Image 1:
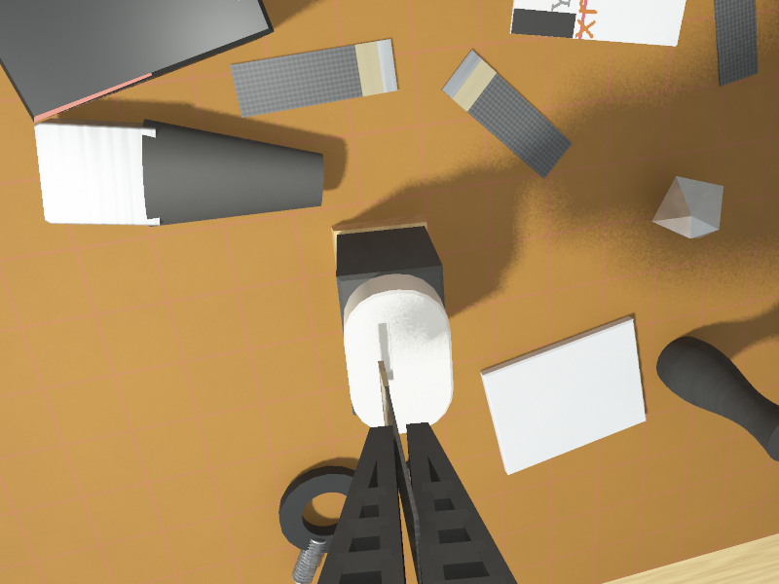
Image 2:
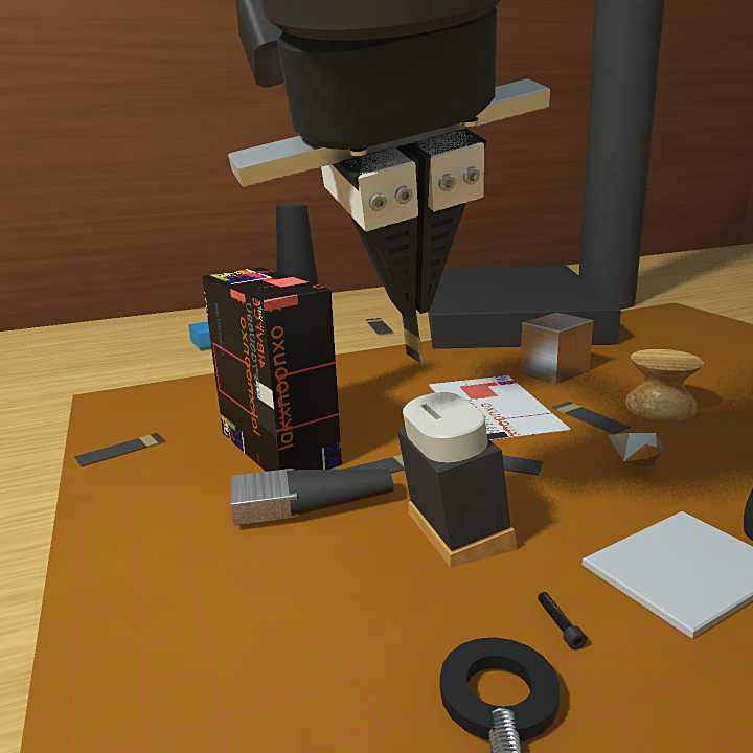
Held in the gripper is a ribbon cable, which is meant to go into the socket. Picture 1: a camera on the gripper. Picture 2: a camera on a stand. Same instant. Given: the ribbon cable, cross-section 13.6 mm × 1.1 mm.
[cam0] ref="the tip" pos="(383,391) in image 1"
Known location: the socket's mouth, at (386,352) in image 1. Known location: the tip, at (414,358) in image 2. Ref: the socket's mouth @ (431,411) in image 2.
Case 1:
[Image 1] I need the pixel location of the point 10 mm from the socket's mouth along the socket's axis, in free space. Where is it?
(389,374)

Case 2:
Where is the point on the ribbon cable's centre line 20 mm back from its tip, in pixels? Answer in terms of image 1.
(396,452)

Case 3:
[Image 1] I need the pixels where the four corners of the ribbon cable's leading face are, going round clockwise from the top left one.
(377,361), (383,360), (389,420), (383,421)

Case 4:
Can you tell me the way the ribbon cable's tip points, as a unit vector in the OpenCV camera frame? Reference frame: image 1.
[-0.12, -0.34, 0.93]

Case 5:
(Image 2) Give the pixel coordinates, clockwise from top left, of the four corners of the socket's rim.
(420,405), (425,403), (442,417), (436,419)

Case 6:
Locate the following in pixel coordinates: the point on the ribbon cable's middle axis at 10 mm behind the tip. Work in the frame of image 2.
(411,332)

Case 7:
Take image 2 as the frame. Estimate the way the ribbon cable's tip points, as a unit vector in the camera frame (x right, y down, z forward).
[0.14, 0.92, 0.36]

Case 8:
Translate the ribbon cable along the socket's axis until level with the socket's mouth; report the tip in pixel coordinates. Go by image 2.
(423,409)

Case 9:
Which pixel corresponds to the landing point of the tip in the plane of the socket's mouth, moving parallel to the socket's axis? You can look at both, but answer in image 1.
(377,342)

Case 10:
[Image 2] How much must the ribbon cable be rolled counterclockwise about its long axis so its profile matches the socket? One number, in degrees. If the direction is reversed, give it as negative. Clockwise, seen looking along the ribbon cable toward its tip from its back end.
0

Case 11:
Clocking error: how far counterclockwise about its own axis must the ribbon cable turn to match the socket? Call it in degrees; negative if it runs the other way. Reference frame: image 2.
0

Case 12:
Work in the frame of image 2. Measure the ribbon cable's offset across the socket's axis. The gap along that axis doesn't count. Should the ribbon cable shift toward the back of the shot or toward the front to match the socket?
Toward the front

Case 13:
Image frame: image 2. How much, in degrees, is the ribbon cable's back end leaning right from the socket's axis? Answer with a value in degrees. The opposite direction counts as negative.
2

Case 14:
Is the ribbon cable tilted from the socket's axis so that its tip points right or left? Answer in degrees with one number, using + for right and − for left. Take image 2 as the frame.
-2
